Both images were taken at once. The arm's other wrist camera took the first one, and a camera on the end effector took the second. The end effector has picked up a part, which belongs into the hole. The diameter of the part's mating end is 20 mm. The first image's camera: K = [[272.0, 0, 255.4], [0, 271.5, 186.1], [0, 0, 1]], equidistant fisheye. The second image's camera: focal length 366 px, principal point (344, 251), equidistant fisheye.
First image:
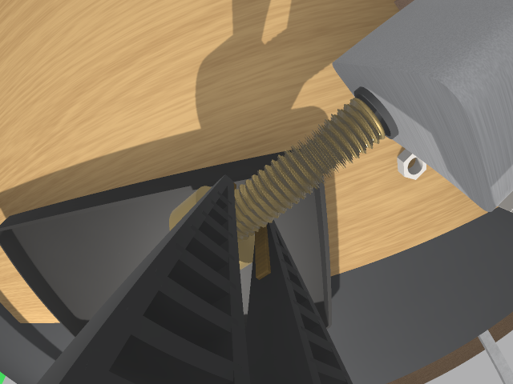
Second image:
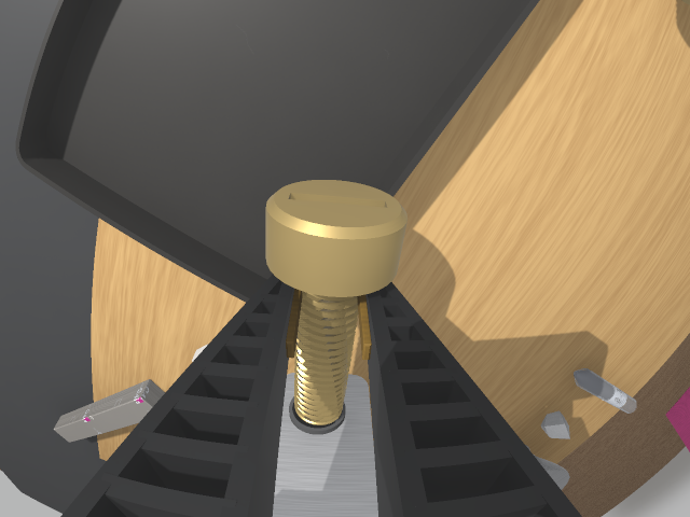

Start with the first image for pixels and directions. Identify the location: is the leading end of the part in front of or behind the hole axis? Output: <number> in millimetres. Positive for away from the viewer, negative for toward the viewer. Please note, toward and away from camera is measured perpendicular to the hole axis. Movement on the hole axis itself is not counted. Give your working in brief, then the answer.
The first image: tip at (370, 117), hole at (373, 115)
The second image: tip at (318, 406), hole at (317, 408)
Let g be the gap along the axis, d the offset away from the first image's camera, and s the offset downward in the first image
s ≈ -0.1 mm
In the first image it looks 1.6 mm out along the axis: 0.98 g + 0.21 d = 1.6
In the second image it looks 0.5 mm out along the axis: 0.61 g + 0.72 d - 0.32 s = 0.5
Solving: g = 1.8 mm, d = -0.9 mm
So: -0.9
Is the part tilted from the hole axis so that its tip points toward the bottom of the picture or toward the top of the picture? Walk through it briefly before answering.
Tip at (370, 117)
50 mm back along its center line: (267, 195)
If it were straight, that would be at (270, 197)
The difference has a component of 3.8 px toward the top of the picture
At about 2.52 px/mm, that's 3.8 / 2.52 = 1.5 mm
Its tail end leans asin(1.5 / 50) = 2° that way, so its tip points toward the bottom of the picture
So: down
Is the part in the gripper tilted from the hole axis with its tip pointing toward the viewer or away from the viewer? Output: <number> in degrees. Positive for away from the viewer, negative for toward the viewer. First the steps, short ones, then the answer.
If it were straight, the part would be seen about 79° from end-on
It's seen about 77° from end-on
Its tail end leans 79 - 77 = 2° toward the viewer, so its tip points away from the viewer
So: +2
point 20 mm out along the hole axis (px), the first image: (333, 147)
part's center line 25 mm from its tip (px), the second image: (322, 366)
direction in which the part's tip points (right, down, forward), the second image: [-0.10, 0.87, 0.48]
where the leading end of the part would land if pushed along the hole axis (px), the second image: (318, 409)
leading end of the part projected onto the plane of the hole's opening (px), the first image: (373, 114)
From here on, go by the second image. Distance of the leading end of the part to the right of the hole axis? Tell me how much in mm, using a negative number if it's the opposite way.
+0.5
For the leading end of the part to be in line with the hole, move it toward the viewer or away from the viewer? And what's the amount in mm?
0.7 mm away
